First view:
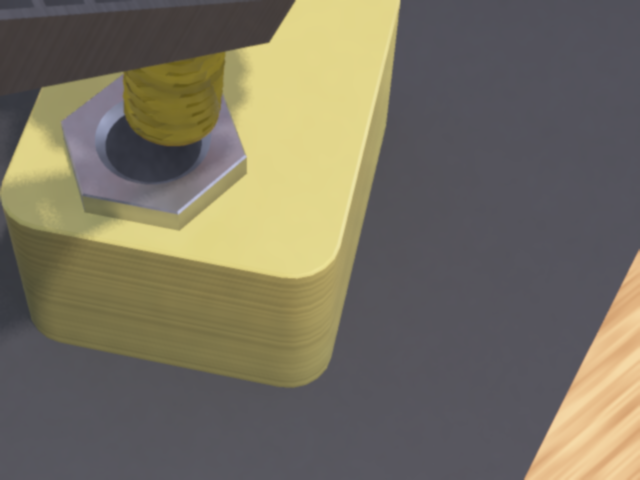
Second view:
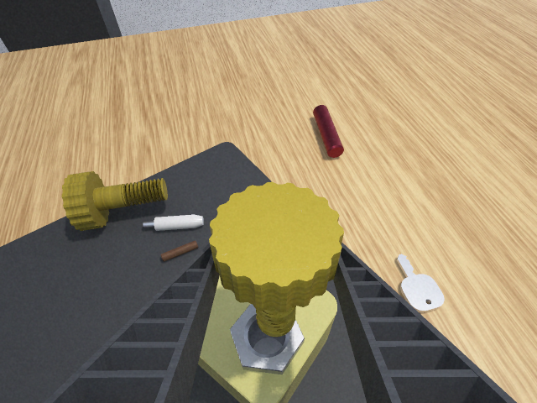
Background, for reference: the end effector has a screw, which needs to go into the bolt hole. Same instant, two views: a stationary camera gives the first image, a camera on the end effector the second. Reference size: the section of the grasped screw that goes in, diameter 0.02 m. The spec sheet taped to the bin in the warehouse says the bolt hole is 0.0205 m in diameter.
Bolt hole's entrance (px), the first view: (153, 137)
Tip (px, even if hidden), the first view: (172, 111)
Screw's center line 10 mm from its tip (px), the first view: (173, 78)
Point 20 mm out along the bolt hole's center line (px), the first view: (146, 76)
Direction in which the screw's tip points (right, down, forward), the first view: [-0.11, 0.58, 0.81]
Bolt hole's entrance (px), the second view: (266, 333)
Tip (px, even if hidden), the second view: (275, 318)
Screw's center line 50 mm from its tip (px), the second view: (275, 263)
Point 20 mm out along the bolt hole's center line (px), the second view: (265, 319)
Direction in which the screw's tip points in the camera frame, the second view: [0.01, 0.70, 0.71]
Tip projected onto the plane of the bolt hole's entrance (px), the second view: (275, 327)
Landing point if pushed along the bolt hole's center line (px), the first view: (175, 150)
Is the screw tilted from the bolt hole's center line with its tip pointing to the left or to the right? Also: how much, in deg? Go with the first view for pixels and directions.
Left, 5°
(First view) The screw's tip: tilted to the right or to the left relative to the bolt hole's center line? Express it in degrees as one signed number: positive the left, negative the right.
+5
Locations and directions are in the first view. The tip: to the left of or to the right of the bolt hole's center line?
Right
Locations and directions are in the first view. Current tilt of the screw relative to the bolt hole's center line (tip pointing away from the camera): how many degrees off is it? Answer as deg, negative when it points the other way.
-1
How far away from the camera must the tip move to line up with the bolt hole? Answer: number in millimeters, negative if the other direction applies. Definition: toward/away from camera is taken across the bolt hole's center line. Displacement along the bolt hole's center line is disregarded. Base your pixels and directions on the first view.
+3.8
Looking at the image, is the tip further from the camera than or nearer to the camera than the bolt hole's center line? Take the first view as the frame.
Nearer
